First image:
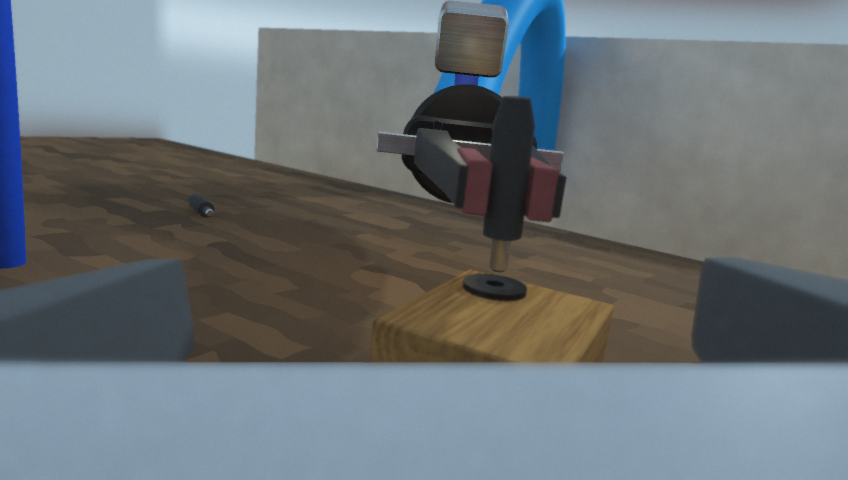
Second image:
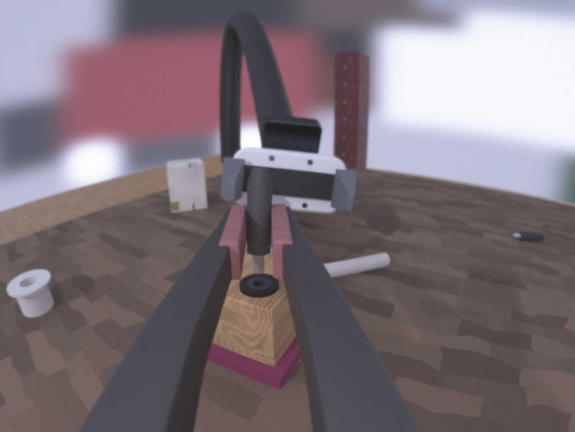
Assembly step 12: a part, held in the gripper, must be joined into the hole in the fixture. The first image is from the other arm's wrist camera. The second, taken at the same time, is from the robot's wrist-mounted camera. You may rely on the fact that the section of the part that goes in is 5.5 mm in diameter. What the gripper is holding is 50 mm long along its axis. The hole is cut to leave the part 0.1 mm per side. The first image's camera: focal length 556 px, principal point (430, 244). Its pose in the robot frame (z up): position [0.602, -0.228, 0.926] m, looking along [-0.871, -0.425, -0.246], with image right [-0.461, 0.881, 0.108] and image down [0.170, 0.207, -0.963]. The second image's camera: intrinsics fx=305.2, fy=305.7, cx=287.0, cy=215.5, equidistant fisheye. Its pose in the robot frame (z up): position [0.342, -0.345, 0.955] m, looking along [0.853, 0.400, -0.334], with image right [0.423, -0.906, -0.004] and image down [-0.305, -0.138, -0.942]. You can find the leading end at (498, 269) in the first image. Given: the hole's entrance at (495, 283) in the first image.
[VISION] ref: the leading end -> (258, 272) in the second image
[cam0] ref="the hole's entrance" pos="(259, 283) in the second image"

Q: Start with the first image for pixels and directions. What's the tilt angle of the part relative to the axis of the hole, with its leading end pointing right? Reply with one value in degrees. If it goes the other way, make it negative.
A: +2
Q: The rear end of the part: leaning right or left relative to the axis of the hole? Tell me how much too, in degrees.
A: left, 2°
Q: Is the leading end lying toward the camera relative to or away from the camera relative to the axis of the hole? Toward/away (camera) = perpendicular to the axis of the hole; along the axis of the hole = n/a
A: toward
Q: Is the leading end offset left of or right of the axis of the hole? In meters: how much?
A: 0.000 m
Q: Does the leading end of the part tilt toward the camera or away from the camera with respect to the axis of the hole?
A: away
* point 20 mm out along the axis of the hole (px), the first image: (504, 218)
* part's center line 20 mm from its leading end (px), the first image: (505, 204)
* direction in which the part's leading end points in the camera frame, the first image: [-0.06, 0.94, 0.34]
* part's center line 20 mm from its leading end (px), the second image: (258, 233)
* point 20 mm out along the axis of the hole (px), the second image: (257, 245)
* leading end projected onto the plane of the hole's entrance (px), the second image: (258, 281)
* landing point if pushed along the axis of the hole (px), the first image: (496, 285)
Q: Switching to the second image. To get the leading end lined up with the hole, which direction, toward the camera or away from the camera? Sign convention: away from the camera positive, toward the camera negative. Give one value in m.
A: -0.002
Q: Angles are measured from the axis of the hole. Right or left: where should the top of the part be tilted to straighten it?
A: left
